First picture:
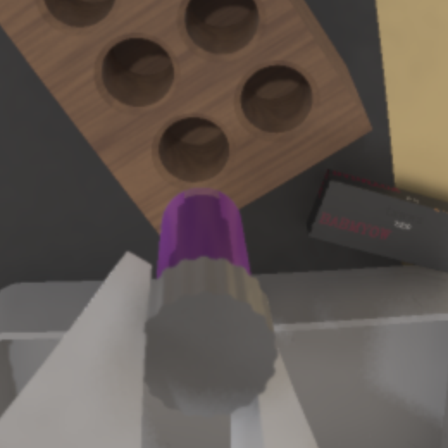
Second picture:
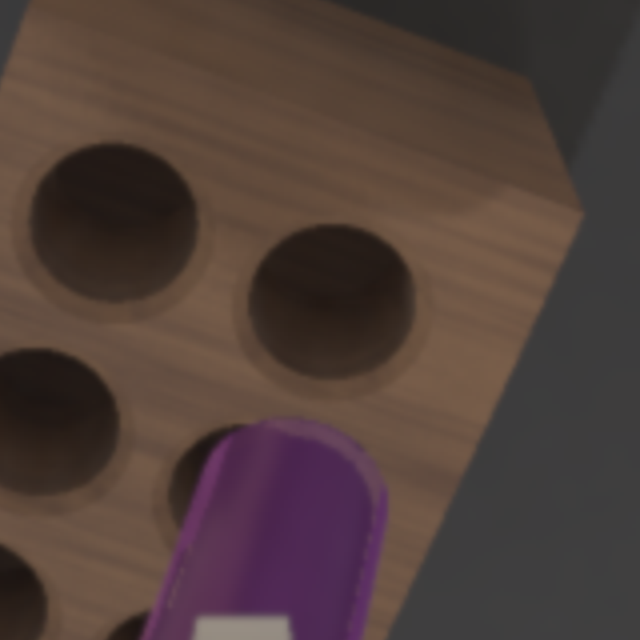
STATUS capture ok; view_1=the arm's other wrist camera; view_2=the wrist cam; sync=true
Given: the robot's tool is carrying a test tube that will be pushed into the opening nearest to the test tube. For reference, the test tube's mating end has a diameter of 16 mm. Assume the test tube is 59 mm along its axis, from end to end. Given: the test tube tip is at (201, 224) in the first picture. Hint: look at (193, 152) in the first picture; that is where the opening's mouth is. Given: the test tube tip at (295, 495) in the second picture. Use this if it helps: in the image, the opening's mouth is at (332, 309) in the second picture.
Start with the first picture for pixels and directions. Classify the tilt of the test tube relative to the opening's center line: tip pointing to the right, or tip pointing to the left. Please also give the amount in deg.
1 deg left
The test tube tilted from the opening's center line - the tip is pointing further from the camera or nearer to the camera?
further
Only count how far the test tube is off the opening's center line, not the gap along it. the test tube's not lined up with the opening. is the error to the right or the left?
to the right
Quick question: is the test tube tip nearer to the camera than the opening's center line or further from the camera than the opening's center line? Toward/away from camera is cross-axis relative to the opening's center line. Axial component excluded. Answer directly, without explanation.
nearer
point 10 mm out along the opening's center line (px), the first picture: (192, 169)
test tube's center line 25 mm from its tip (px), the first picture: (203, 269)
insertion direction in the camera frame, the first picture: [0.02, -0.35, 0.94]
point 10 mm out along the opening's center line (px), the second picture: (335, 346)
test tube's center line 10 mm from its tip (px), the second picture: (277, 557)
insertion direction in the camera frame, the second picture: [0.00, -0.37, 0.93]
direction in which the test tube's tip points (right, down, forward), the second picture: [0.16, -0.43, 0.89]
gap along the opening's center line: 43.3 mm
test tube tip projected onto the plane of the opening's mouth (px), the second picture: (292, 305)
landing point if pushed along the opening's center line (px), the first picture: (204, 140)
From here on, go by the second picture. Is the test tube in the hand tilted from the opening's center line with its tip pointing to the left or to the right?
right
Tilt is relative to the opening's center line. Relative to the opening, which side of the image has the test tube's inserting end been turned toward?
Right
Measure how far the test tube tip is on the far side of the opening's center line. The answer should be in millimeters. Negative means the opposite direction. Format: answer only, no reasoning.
-0.6
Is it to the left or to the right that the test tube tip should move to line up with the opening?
right
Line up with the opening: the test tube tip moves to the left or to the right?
right
